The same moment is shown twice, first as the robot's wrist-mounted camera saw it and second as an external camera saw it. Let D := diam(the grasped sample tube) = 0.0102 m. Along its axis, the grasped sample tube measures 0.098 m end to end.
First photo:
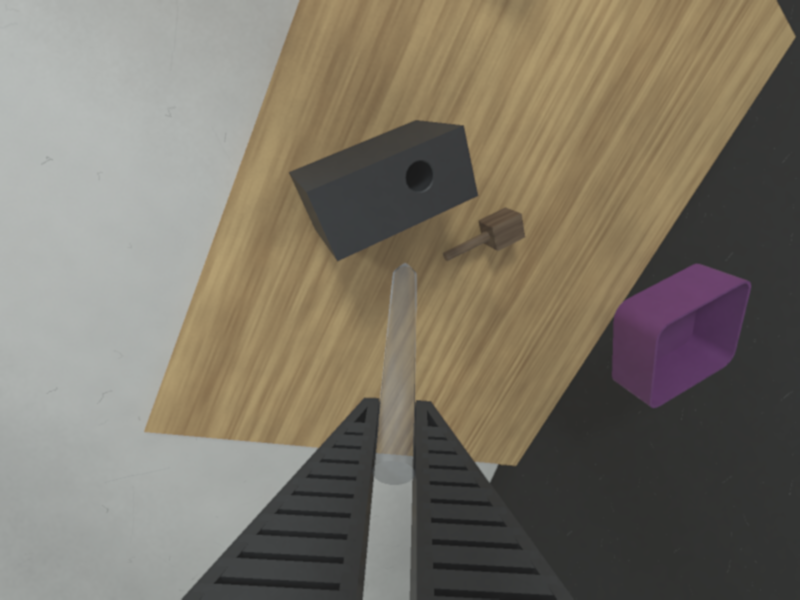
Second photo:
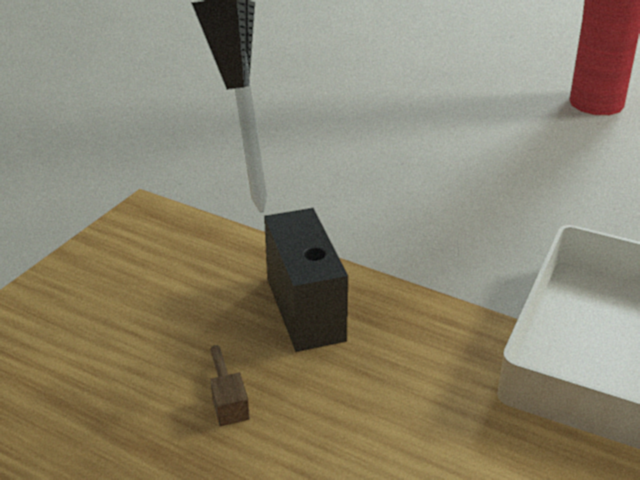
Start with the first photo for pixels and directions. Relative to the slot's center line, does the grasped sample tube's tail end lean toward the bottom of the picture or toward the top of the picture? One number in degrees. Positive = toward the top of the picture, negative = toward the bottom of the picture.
-8

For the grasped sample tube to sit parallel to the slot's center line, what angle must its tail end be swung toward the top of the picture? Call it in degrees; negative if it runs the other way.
8

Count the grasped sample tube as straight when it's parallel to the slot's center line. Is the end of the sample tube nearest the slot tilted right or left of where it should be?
right

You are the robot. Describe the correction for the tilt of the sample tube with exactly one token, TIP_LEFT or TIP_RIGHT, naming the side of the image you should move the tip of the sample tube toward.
TIP_LEFT

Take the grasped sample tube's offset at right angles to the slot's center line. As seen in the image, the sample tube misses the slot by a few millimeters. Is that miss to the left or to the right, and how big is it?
To the left, 15.6 mm

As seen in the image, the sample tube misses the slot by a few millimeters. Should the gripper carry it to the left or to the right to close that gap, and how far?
To the right, 15.6 mm

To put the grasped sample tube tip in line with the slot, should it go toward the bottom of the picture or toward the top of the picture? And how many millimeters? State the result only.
33.8 mm up

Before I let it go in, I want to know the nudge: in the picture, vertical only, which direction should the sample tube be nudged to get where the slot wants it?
Up
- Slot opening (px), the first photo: (420, 176)
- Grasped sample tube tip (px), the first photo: (405, 265)
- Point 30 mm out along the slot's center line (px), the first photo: (451, 189)
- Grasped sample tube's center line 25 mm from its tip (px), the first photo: (403, 298)
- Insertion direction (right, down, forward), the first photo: [-0.38, -0.41, 0.83]
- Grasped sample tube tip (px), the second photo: (261, 212)
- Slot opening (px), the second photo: (314, 253)
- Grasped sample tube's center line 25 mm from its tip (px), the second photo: (255, 172)
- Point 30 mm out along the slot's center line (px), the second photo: (314, 214)
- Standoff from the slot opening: 20.2 mm
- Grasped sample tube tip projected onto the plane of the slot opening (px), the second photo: (262, 238)
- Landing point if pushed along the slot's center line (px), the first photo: (389, 251)

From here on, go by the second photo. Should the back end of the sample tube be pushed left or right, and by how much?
Right, 6°

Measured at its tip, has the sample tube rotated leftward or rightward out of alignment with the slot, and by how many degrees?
Rightward, 6°
